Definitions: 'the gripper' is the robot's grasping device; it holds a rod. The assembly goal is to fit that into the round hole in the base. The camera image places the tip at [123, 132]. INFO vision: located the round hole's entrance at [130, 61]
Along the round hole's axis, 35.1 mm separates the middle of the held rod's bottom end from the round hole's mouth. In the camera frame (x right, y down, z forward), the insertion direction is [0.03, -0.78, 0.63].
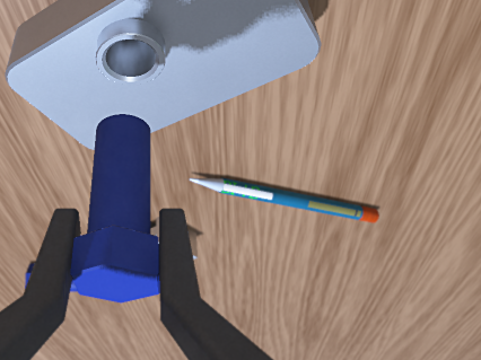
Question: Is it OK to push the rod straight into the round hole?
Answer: Not yet. Shift the rod 1.3 mm right and 3.9 mm to the far side. Then push it straight in.
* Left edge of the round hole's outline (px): [105, 60]
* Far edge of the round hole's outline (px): [129, 79]
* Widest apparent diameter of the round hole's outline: 50 px
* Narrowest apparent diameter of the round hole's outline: 37 px
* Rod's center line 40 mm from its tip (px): [117, 257]
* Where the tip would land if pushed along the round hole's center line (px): [127, 52]
